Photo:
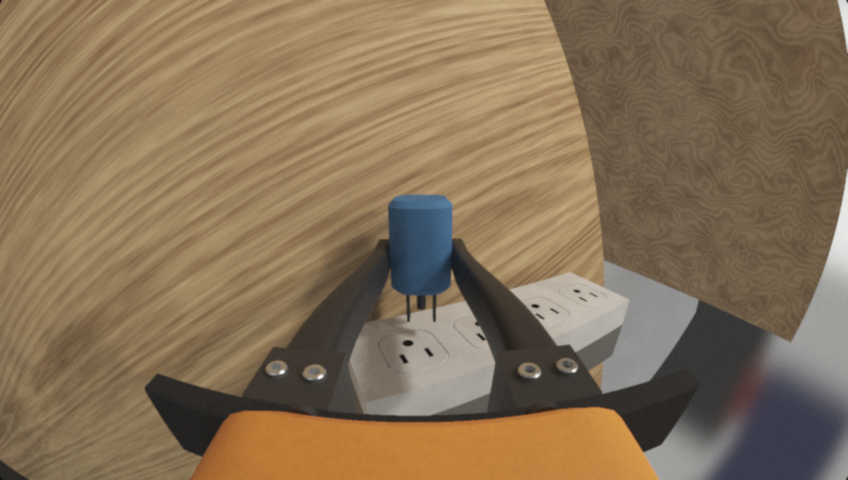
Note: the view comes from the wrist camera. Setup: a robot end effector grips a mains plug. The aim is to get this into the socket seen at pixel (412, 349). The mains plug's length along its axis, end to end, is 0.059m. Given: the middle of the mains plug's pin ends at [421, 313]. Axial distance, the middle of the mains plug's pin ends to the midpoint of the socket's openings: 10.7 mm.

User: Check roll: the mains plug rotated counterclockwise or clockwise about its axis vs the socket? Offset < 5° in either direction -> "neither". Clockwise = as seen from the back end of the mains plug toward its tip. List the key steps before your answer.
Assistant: Across its tip, its midline runs from [407, 314] to [435, 313]
Matched to the socket, that would run from [408, 316] to [433, 311]
So it's rolled about 23° clockwise
Final answer: clockwise

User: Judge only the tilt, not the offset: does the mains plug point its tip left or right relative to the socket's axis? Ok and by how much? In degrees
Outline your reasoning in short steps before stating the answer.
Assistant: Tip at [421, 313]
50 mm back along its center line: [420, 217]
If it were straight, that would be at [420, 218]
The difference has a component of 0.3 px left
At about 2.19 px/mm, that's 0.3 / 2.19 = 0.1 mm
Its back end leans asin(0.1 / 50) = 0° that way
Final answer: 0°

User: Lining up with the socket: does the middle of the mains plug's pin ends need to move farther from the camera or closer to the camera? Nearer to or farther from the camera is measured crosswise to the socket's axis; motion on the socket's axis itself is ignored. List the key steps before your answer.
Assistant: Tip at [421, 313], socket at [412, 349]
Gap along the axis ≈ 10.7 mm
Pushed straight in, it lands at [421, 331]
Its miss has a component of 18.4 px farther from the camera
Scale that way ≈ 1.13 px/mm
Offset = 18.4 / 1.13 = 16.3 mm
Final answer: closer

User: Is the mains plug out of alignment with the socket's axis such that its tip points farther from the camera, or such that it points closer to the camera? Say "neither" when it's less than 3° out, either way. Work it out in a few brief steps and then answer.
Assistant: If it were straight, the mains plug would be seen about 59° from end-on
It's seen about 60° from end-on
Its back end leans 60 - 59 = 1° farther from the camera, so its tip points closer to the camera
Final answer: neither
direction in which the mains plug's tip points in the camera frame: [0.01, 0.96, 0.28]
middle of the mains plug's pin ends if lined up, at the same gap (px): [411, 331]
